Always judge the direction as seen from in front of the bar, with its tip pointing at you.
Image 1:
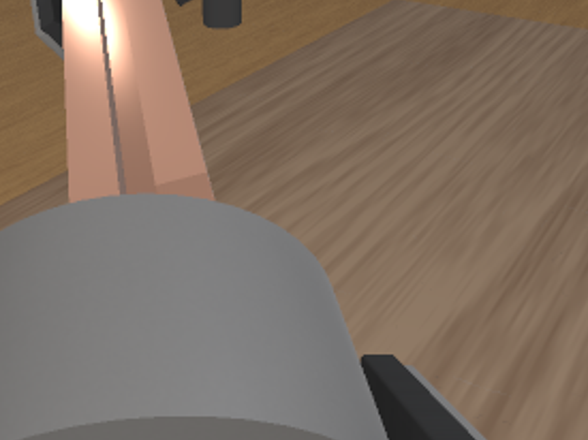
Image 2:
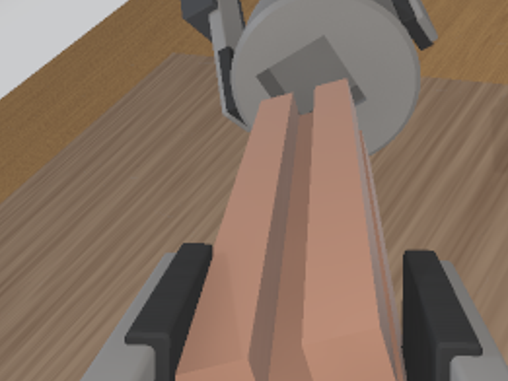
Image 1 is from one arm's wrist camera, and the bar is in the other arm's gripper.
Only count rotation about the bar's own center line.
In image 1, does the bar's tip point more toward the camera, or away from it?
Toward

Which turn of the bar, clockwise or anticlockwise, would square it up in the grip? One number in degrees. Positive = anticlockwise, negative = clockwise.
17
